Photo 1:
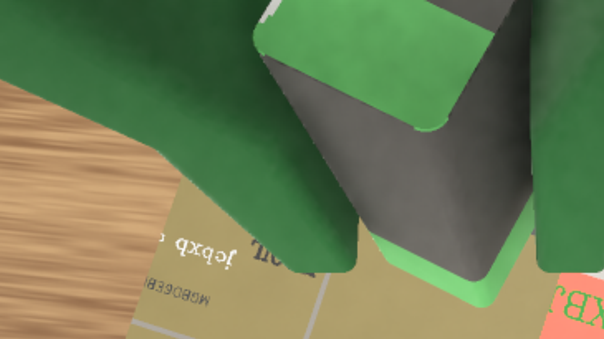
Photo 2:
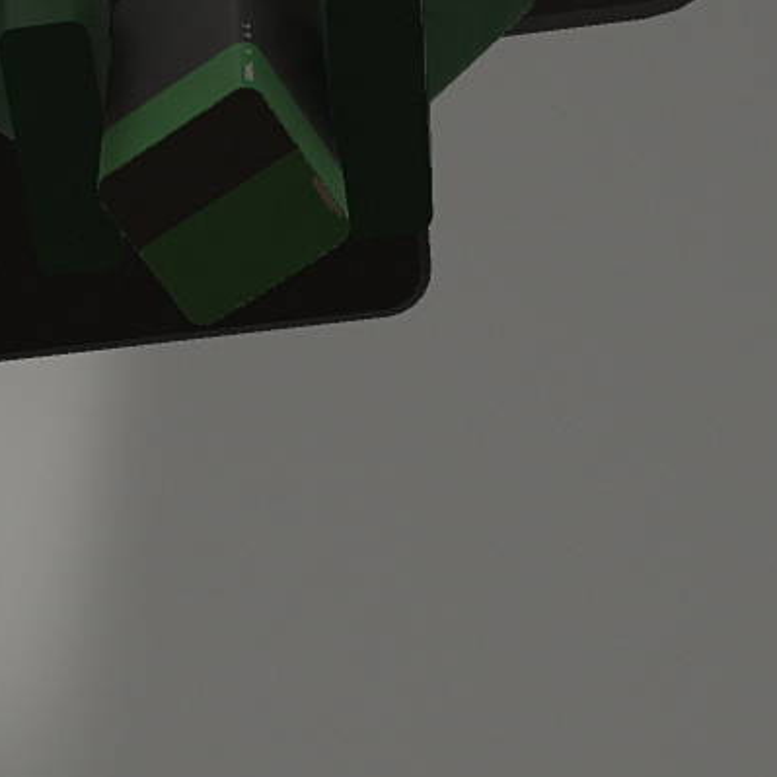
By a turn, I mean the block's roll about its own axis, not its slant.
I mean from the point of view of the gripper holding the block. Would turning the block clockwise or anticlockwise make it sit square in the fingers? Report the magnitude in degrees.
27 degrees anticlockwise
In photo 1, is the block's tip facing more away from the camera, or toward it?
Away
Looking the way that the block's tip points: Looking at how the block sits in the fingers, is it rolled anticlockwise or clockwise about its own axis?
Clockwise
